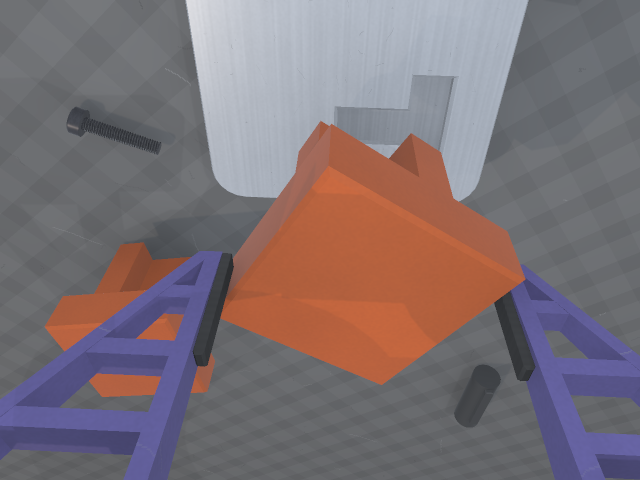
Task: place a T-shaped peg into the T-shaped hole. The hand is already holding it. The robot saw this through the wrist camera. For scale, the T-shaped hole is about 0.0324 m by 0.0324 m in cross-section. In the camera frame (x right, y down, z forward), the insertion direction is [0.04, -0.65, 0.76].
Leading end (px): (358, 163)
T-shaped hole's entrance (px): (390, 129)
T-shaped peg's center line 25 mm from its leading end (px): (359, 219)
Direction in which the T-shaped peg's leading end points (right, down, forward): [0.04, -0.65, 0.76]
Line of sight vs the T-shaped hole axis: 29 degrees
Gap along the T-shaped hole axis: 16.7 mm
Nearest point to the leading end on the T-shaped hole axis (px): (394, 158)
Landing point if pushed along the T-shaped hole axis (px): (357, 133)
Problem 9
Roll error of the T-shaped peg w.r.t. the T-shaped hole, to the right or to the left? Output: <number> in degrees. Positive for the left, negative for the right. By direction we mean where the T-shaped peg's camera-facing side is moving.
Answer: -32
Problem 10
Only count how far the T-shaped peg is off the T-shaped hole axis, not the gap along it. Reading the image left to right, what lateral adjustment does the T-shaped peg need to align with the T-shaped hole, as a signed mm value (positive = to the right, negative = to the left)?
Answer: +10.0 mm
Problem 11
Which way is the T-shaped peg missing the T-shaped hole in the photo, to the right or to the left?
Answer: It's missing it to the left.
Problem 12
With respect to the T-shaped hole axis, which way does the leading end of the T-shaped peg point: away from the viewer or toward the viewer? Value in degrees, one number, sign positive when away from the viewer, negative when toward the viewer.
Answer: 0
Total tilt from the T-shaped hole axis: 0 degrees
